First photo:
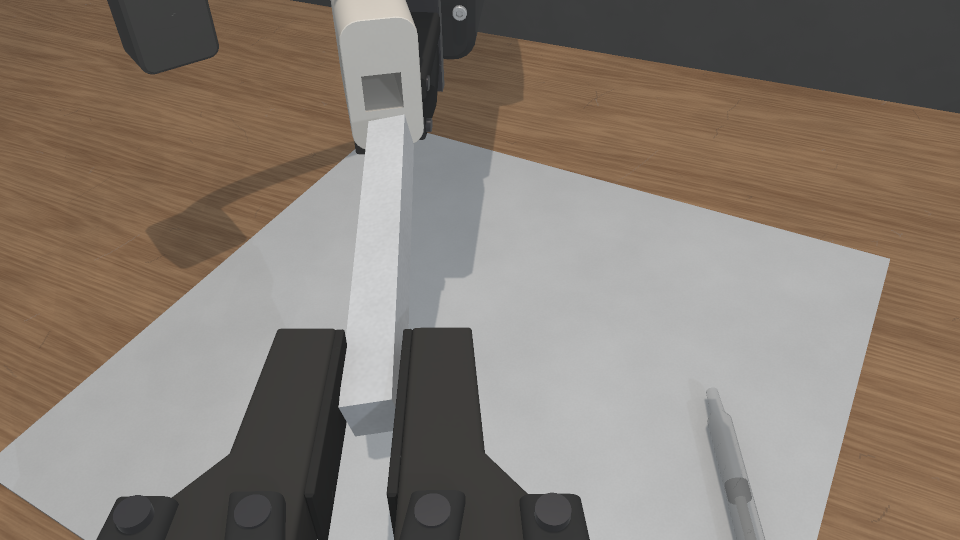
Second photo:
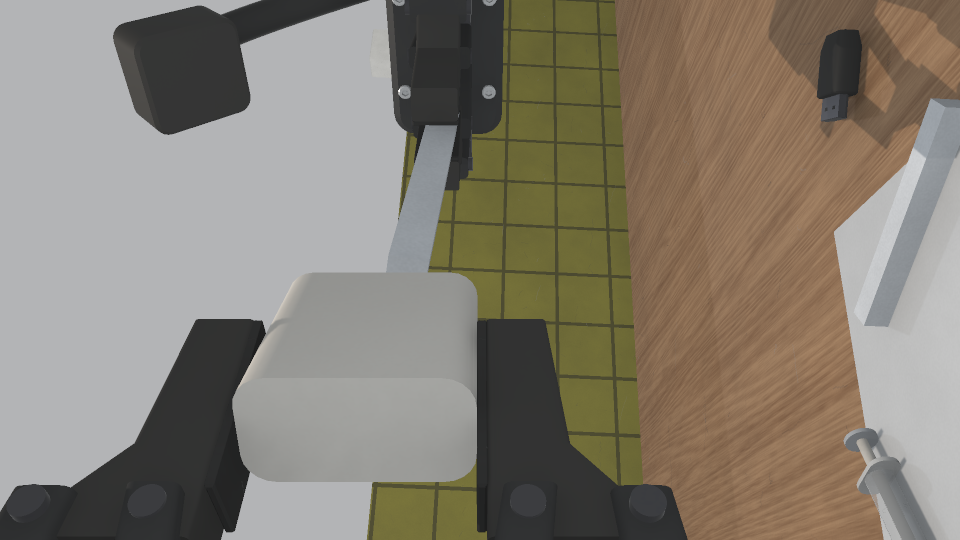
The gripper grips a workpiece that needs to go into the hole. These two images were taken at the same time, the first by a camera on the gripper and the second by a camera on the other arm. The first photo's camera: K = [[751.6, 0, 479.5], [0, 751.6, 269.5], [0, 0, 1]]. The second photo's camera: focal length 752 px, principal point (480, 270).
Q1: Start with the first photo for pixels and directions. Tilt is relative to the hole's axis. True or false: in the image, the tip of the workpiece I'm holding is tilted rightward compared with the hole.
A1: True

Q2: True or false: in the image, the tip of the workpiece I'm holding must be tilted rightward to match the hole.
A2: False

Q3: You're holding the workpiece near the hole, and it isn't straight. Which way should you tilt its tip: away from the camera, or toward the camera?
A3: away

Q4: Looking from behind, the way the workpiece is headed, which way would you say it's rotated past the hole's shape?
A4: Counterclockwise.

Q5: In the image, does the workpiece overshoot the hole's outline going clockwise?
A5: No.

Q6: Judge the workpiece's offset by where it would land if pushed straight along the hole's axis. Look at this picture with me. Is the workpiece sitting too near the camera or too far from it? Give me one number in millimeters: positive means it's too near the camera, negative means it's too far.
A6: -1.3 mm

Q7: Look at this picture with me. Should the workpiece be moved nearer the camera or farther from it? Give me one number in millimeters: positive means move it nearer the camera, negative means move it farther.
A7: +1.3 mm

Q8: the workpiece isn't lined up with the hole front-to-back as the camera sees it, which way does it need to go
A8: forward, toward the camera

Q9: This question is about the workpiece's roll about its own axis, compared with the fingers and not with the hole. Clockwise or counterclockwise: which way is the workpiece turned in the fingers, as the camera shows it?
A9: counterclockwise

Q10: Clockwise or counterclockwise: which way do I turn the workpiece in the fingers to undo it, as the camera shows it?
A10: clockwise

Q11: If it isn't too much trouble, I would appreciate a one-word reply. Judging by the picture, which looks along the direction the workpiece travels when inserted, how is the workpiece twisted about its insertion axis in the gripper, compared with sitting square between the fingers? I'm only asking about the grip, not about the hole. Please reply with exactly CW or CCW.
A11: CCW
